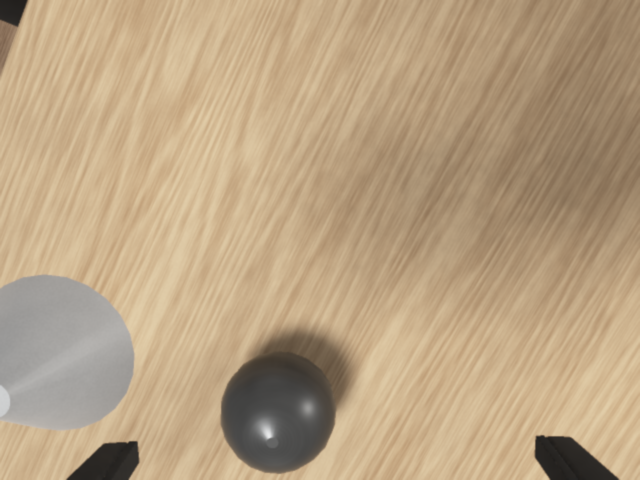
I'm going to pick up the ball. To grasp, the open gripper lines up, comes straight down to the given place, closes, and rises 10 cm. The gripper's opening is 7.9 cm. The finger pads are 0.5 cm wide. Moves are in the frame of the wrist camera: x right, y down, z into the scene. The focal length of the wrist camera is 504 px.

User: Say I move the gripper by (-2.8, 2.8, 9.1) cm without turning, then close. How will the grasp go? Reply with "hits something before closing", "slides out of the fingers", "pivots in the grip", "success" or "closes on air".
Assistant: success

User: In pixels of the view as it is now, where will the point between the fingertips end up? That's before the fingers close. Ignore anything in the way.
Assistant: (253, 422)

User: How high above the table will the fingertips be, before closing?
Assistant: 2.4 cm

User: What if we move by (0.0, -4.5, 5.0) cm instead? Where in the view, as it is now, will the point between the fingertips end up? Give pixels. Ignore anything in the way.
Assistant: (330, 229)
